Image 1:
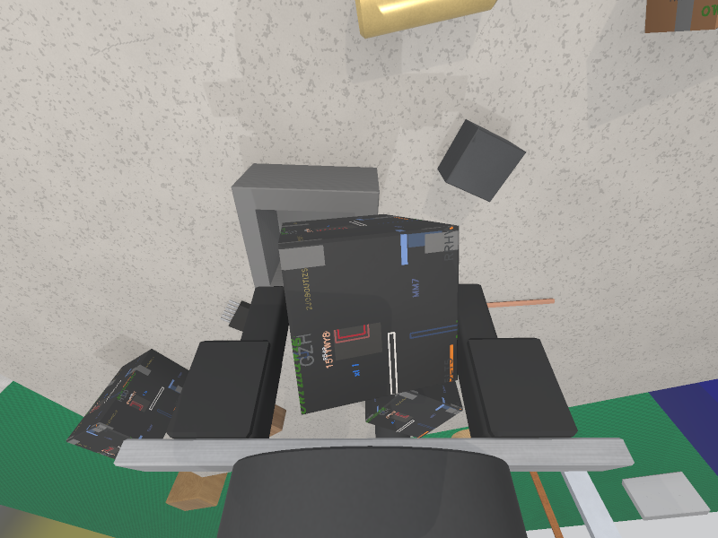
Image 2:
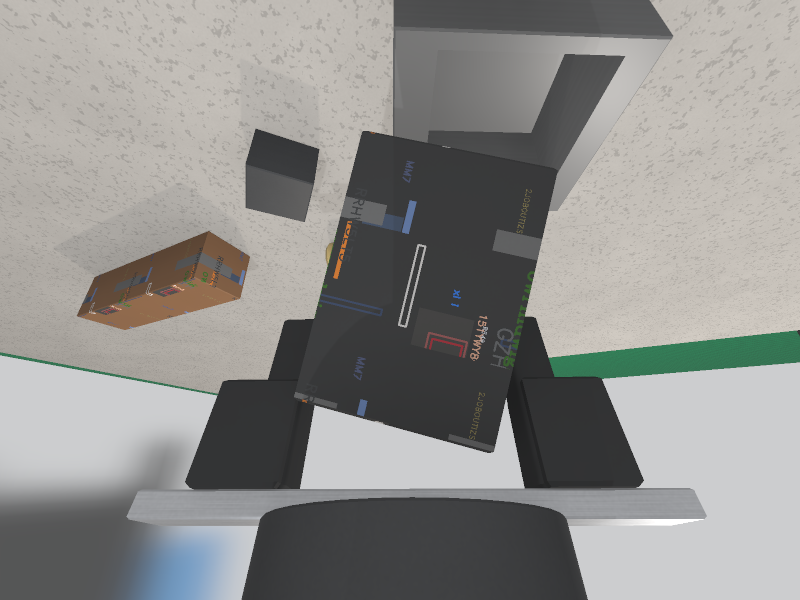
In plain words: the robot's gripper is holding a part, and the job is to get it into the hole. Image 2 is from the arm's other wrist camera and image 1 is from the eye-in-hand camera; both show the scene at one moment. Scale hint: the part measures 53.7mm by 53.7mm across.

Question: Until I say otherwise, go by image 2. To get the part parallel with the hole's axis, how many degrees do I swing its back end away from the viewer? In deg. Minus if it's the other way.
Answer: -18
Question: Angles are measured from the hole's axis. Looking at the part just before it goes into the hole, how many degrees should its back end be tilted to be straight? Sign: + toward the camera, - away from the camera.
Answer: +18°
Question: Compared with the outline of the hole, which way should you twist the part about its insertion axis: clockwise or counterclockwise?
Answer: Twist it clockwise.
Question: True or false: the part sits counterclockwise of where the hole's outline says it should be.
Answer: True.
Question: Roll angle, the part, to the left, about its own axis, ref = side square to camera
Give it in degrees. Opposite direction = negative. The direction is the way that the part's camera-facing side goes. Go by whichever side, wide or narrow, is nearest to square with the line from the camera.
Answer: +1
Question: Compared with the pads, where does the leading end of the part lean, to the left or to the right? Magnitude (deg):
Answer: Right, 14°
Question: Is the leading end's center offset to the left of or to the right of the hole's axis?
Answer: Left
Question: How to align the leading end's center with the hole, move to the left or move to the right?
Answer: Right
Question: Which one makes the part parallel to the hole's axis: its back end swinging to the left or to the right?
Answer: Right
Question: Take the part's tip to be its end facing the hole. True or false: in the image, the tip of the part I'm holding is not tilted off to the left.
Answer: True
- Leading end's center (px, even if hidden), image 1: (339, 267)
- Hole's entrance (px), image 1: (308, 252)
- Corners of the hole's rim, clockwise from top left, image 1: (255, 209), (354, 212), (353, 288), (270, 285)
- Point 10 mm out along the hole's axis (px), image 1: (306, 261)
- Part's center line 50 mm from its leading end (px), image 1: (360, 295)
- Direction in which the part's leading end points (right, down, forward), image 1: [-0.23, -0.22, 0.95]
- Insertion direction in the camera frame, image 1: [0.01, -0.59, 0.81]
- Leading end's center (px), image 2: (450, 186)
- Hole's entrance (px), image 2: (503, 136)
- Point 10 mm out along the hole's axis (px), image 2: (507, 155)
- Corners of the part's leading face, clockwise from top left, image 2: (366, 130), (553, 167), (506, 223), (388, 198)
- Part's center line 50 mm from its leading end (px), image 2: (417, 325)
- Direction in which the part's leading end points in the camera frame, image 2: [0.24, -0.97, 0.05]
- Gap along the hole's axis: 20.7 mm
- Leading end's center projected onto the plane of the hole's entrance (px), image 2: (447, 145)
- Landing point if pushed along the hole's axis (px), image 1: (341, 247)
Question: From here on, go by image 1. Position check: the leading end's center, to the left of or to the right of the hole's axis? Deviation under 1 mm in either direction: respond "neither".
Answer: Right
